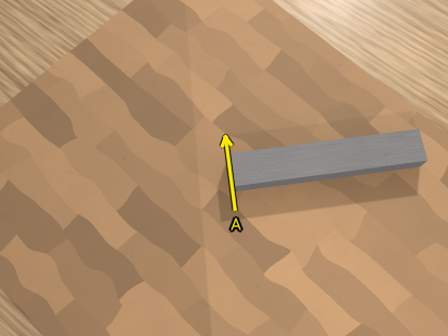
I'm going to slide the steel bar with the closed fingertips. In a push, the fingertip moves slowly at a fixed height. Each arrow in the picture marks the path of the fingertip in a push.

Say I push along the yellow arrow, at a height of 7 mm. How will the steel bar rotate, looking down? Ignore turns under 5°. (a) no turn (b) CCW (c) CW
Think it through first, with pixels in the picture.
The push goes from [235, 209] to [225, 136].
In the picture, it goes mostly up.
The center of mass is at [324, 160].
The push's line passes left of the center of mass.
Pushing up, left of the center of mass, turns it clockwise.
Answer: c
